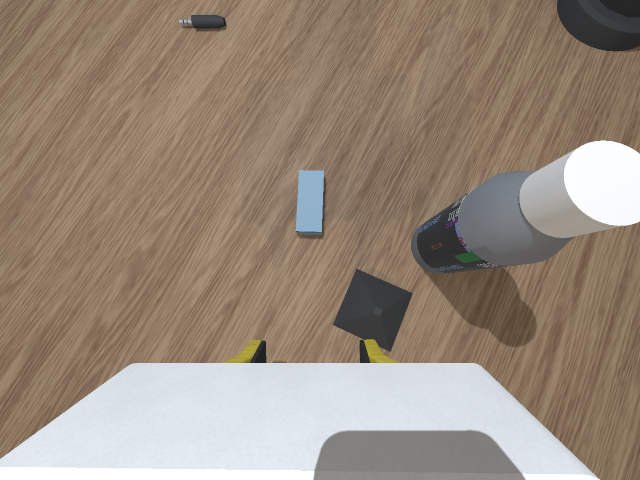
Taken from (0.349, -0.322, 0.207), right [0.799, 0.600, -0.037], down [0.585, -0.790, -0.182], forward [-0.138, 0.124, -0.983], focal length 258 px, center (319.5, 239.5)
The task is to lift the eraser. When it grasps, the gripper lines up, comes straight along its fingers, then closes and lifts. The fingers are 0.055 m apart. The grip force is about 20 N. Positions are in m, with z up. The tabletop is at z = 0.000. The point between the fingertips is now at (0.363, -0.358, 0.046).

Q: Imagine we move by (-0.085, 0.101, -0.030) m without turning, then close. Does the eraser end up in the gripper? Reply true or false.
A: false
